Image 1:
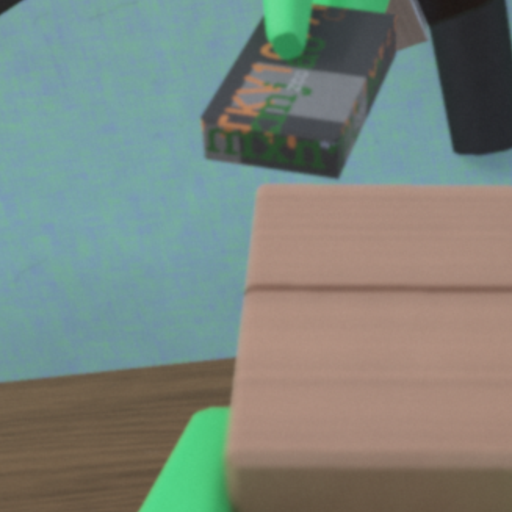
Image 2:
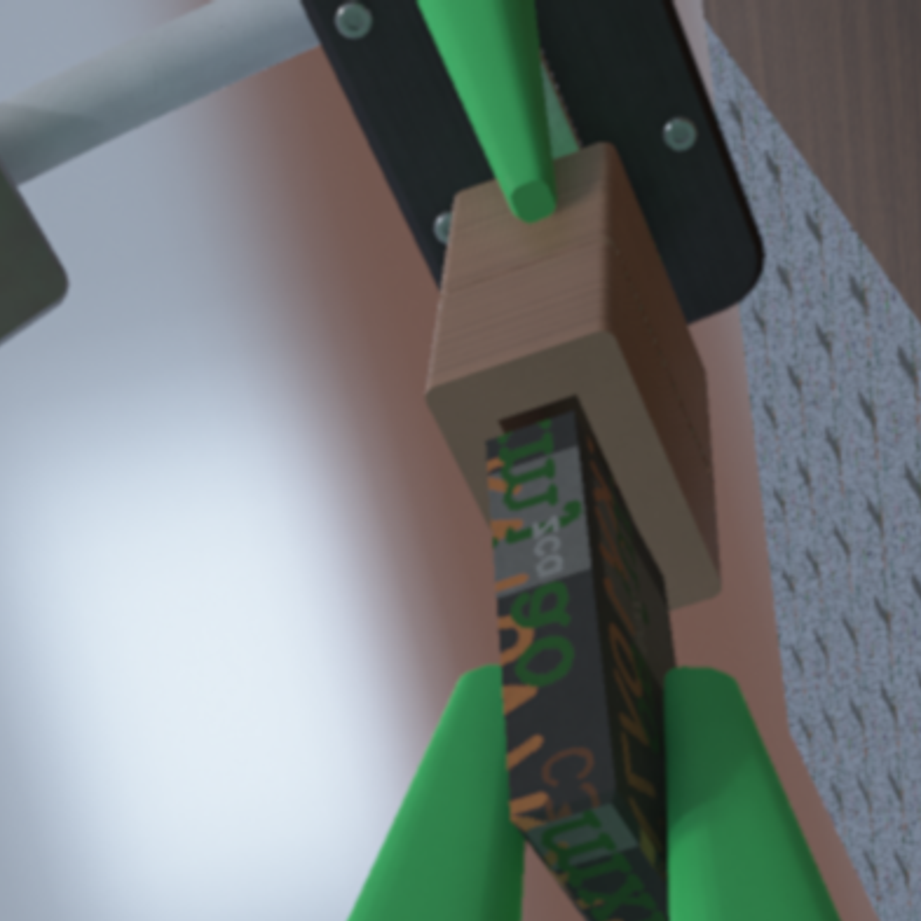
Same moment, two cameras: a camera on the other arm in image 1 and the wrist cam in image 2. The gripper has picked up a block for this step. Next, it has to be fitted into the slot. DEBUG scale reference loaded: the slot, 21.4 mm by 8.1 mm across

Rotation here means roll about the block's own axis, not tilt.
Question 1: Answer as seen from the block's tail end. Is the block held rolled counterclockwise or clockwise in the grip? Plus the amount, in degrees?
Counterclockwise, 21 degrees

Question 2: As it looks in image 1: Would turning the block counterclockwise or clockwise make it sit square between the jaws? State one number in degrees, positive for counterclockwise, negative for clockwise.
21

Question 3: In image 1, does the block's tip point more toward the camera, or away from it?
Toward

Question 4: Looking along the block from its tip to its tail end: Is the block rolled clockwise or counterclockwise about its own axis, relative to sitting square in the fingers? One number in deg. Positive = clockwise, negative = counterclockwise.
21

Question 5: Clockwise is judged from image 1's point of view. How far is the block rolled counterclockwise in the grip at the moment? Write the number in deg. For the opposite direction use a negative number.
-21
